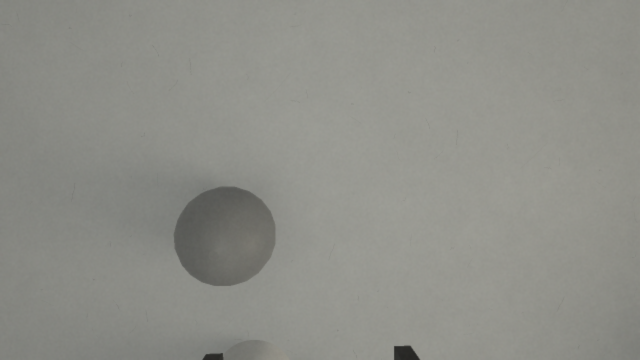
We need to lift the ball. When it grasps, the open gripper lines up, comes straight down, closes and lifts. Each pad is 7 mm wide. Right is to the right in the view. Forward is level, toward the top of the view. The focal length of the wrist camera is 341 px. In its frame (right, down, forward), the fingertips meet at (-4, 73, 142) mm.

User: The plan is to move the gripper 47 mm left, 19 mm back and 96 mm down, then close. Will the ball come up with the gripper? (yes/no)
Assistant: no

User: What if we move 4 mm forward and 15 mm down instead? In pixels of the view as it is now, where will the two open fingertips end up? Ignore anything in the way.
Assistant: (231, 328) and (386, 322)

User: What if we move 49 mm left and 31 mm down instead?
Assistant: (139, 316) and (282, 311)

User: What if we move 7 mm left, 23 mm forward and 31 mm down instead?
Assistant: (222, 271) and (366, 266)

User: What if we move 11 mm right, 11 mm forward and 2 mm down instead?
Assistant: (249, 331) and (418, 324)
